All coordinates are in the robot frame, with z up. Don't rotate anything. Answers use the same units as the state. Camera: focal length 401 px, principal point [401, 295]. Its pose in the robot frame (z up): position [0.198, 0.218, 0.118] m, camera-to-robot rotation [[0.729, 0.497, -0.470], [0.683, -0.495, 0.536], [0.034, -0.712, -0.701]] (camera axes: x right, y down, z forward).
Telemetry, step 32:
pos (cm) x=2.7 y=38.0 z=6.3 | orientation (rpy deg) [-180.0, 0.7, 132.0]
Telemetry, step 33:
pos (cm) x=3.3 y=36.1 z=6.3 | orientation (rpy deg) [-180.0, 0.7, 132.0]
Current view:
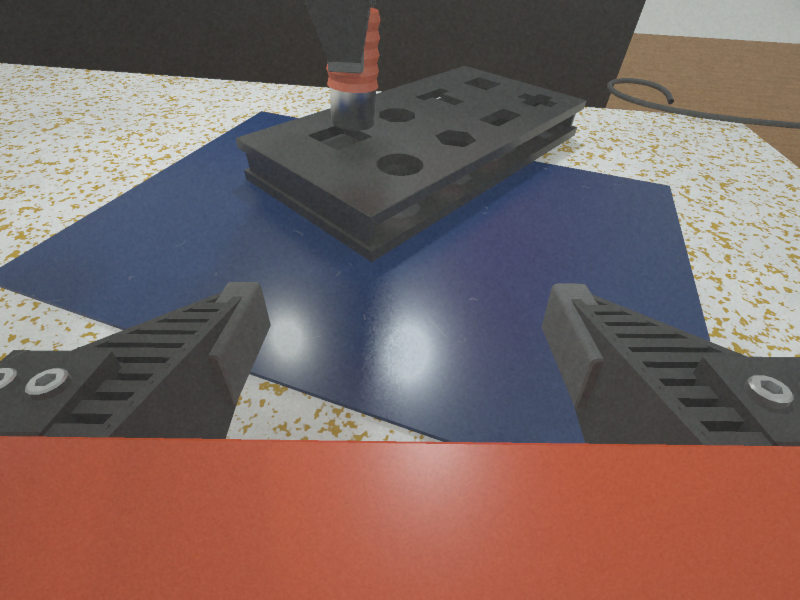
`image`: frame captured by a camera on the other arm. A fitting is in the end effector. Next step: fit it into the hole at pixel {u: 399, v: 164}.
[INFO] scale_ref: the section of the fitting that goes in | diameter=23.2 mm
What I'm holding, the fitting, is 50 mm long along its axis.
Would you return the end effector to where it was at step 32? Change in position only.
x=-0.6 y=1.9 z=0.0
